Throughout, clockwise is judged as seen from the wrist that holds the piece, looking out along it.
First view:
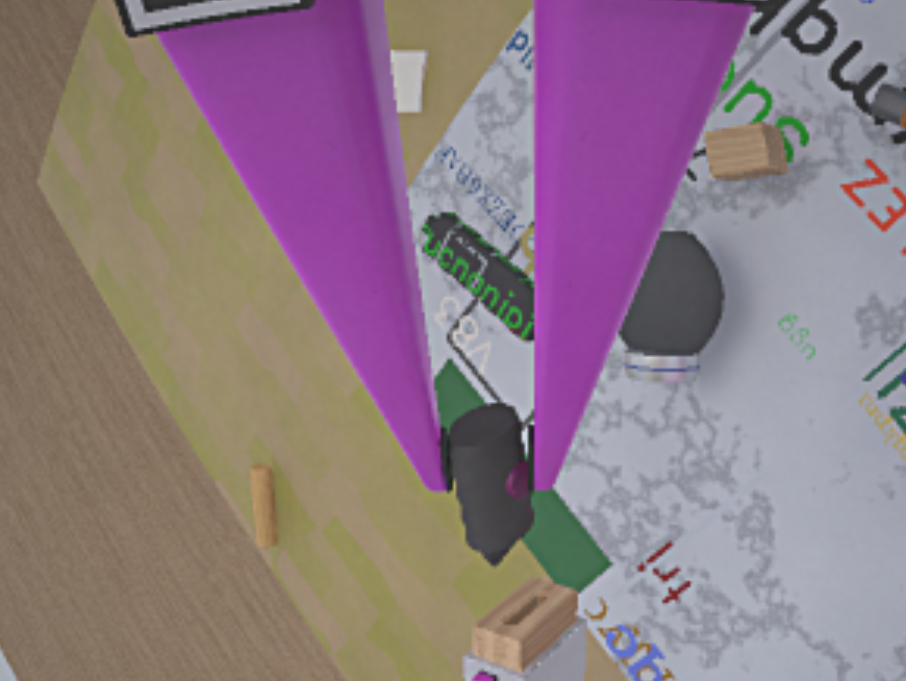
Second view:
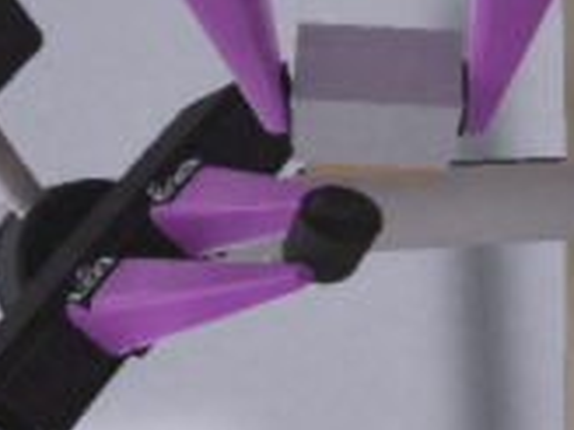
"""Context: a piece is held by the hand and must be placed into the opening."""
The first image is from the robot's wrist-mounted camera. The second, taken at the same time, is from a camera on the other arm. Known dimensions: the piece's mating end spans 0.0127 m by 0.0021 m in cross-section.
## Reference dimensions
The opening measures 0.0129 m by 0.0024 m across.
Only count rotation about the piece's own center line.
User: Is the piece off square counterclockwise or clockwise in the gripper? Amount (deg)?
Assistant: clockwise, 28°
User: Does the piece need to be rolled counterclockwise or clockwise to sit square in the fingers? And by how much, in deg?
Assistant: counterclockwise, 28°
